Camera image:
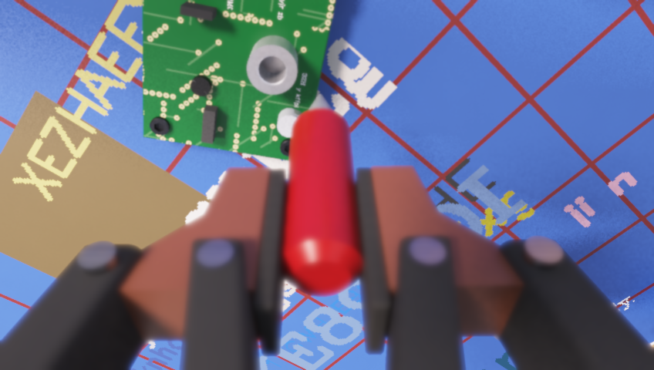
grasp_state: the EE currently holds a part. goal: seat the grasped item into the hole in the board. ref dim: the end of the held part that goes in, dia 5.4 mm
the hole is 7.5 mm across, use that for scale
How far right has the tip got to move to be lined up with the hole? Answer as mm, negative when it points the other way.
-12.4
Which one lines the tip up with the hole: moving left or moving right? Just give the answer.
left
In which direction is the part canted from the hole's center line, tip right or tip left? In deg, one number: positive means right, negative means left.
0.9
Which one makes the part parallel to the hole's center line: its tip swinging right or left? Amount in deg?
0.9° left
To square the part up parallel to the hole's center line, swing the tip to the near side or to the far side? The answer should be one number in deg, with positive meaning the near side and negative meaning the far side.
-9.0
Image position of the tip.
[320, 95]
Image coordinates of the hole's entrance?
[272, 70]
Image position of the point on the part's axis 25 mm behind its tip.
[320, 158]
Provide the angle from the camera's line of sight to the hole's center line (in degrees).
17.1
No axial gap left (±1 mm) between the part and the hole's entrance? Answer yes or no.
no
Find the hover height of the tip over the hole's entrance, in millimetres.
19.3
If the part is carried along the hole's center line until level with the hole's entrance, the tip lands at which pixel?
[317, 71]
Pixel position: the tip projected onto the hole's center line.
[267, 94]
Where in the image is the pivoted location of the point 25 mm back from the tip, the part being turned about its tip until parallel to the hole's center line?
[324, 141]
